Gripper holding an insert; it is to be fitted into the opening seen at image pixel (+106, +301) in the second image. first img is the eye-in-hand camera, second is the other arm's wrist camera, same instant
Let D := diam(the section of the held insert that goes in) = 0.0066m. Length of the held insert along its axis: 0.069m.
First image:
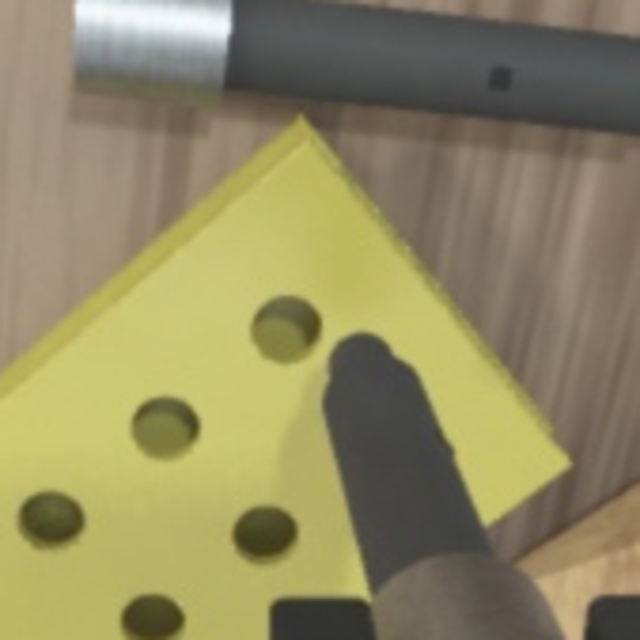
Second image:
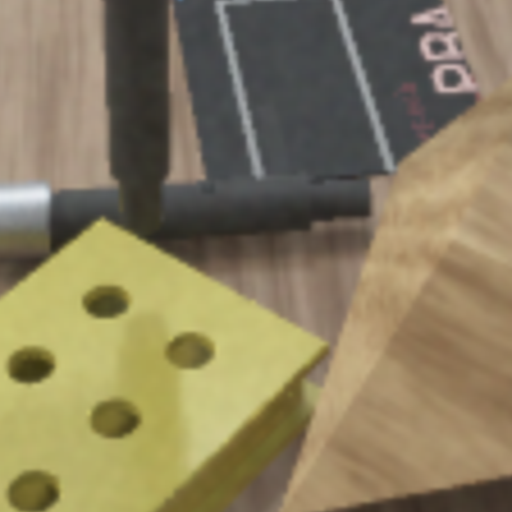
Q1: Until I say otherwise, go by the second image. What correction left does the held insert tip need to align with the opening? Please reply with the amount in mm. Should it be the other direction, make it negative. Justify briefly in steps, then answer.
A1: Tip at [142, 221], opening at [106, 301]
Gap along the axis ≈ 13.7 mm
Pushed straight in, it lands at [146, 289]
Its miss has a component of 40.1 px right
Scale that way ≈ 6.43 px/mm
Offset = 40.1 / 6.43 = 6.2 mm
So: 6.2
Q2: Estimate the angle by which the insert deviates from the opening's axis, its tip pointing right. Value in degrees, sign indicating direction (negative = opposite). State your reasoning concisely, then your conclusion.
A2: Tip at [142, 221]
30 mm back along its center line: [136, 59]
If it were straight, that would be at [132, 60]
The difference has a component of 4.9 px right
At about 6.93 px/mm, that's 4.9 / 6.93 = 0.7 mm
Its rear end leans asin(0.7 / 30) = 1° that way, so its tip points left
So: -1
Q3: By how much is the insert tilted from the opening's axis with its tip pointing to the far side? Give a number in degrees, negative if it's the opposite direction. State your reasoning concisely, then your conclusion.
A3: Tip at [142, 221]
30 mm back along its center line: [136, 59]
If it were straight, that would be at [132, 60]
The difference has a component of 0.4 px to the far side
At about 4.12 px/mm, that's 0.4 / 4.12 = 0.1 mm
Its rear end leans asin(0.1 / 30) = 0° that way
So: 0
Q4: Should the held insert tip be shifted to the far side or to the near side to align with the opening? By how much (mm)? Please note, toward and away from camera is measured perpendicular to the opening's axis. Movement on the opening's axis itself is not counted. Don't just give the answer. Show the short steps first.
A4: The second image: tip at [142, 221], opening at [106, 301]
The first image: tip at [360, 363], opening at [287, 330]
Let g be the gap along the axis, d the offset away from the second image's camera, and s the offset to the right in the second image
s ≈ 6.2 mm
In the second image it looks 11.2 mm out along the axis: 0.73 g + 0.68 d - 0.01 s = 11.2
In the first image it looks 4.2 mm out along the axis: 0.32 g - 0.92 d + 0.24 s = 4.2
Solving: g = 13.7 mm, d = 1.8 mm
So: near side, 1.8 mm
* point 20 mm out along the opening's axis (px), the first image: [297, 399]
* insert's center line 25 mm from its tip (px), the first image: [395, 465]
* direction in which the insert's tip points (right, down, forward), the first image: [-0.04, -0.49, 0.87]
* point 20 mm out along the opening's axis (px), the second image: [99, 200]
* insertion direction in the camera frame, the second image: [0.04, 0.86, 0.50]
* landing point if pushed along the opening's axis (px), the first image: [348, 318]
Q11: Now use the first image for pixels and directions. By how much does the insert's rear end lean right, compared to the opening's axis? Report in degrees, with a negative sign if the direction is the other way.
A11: 1
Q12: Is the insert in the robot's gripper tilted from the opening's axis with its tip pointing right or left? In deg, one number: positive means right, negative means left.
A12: -1
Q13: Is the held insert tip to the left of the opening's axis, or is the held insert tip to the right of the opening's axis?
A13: right
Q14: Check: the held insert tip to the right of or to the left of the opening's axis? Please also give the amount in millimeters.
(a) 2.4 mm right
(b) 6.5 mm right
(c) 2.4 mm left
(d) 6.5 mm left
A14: b
